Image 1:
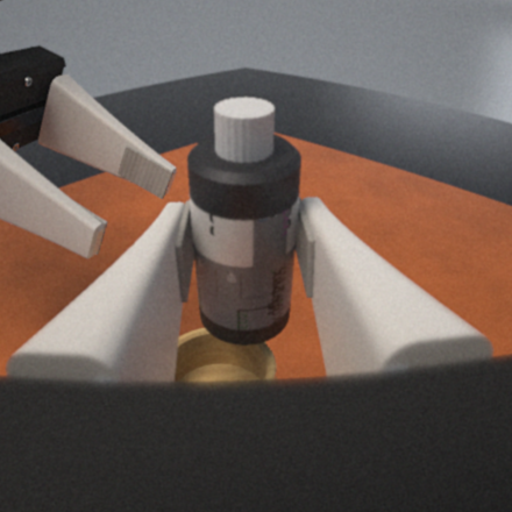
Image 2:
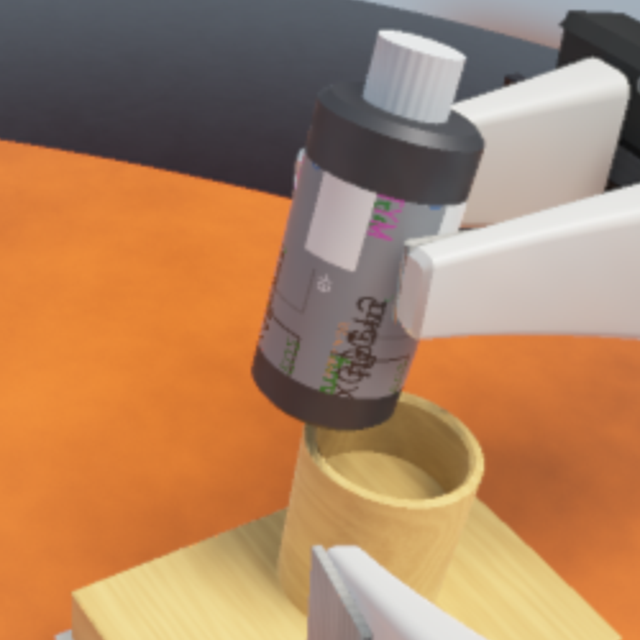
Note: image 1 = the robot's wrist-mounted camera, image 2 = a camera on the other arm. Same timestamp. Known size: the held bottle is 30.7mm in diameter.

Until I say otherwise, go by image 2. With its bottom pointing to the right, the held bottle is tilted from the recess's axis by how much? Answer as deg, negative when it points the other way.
-5
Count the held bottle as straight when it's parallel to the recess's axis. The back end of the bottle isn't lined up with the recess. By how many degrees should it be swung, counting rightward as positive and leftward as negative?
-5°
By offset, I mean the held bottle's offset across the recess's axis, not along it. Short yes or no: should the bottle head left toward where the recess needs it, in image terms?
No
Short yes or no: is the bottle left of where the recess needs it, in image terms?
Yes
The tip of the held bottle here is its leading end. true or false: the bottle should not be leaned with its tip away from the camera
false
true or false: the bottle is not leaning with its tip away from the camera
true
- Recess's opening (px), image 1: (216, 363)
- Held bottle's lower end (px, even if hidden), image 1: (244, 315)
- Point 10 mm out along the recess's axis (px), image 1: (214, 341)
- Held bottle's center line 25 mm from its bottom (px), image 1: (244, 259)
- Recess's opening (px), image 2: (394, 442)
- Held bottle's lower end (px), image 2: (321, 392)
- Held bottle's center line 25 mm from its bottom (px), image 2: (353, 286)
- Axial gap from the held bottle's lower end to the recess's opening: 9 mm
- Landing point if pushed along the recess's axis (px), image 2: (315, 427)
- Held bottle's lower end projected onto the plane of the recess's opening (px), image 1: (245, 335)
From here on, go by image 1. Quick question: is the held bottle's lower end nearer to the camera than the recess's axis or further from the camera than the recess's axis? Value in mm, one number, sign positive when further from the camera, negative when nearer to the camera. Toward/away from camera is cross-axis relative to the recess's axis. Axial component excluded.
14
